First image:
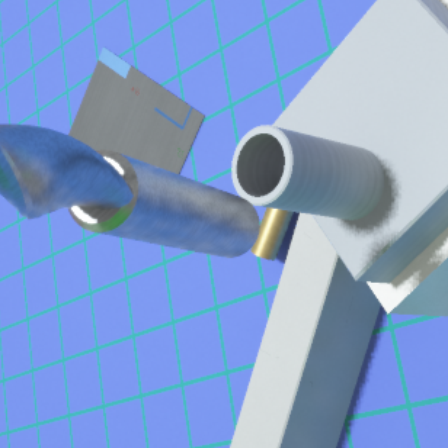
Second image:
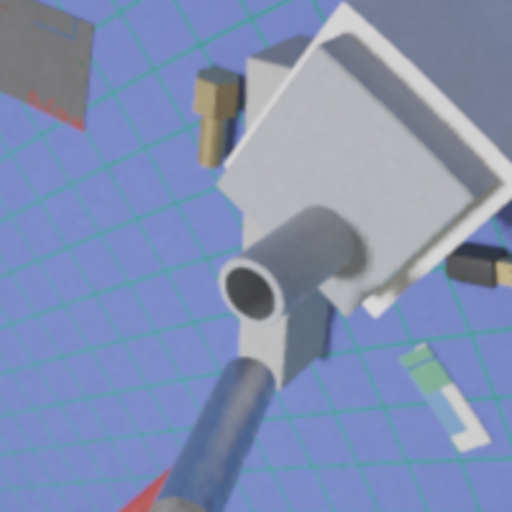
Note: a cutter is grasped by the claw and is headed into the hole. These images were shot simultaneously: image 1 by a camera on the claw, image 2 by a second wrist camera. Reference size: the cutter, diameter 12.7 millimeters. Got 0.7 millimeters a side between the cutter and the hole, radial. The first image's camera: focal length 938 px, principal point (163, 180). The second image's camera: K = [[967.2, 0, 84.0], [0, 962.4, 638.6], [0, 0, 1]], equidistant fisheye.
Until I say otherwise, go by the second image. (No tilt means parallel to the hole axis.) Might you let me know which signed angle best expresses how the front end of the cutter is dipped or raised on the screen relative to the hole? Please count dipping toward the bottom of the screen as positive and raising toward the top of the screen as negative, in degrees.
-12°

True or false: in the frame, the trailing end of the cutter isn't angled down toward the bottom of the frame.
False

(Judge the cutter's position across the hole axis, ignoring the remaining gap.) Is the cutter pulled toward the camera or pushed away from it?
pushed

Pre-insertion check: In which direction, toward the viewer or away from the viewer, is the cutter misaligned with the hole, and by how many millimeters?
Away from the viewer, 5 mm

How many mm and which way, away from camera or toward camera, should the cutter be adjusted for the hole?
5 mm toward the camera.

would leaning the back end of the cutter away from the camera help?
yes

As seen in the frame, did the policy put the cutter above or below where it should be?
Below

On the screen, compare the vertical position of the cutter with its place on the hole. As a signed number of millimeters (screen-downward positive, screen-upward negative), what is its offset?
+15 mm

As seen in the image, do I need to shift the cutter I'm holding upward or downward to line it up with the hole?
upward
